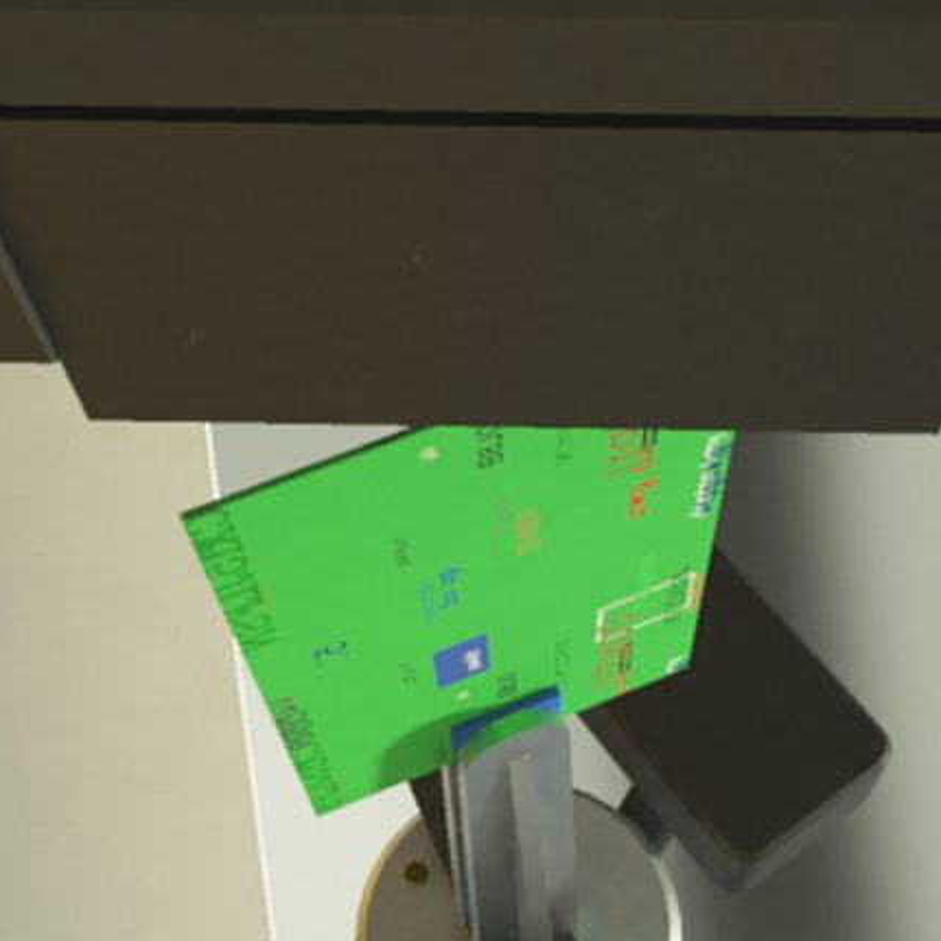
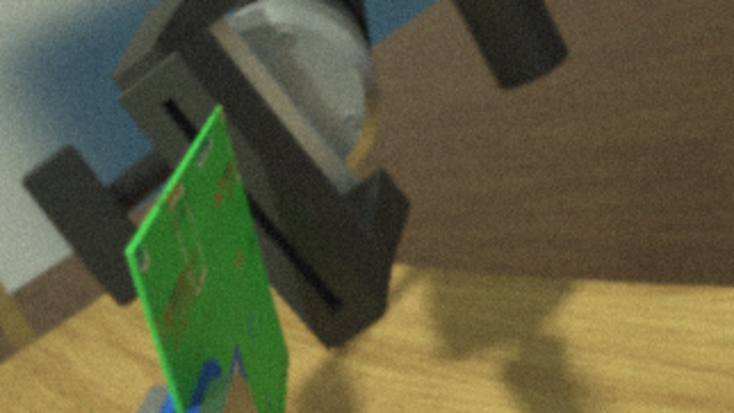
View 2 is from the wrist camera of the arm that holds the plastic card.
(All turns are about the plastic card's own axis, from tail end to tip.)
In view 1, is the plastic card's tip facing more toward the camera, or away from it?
toward

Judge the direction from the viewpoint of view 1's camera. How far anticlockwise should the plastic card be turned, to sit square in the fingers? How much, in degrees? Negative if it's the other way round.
0
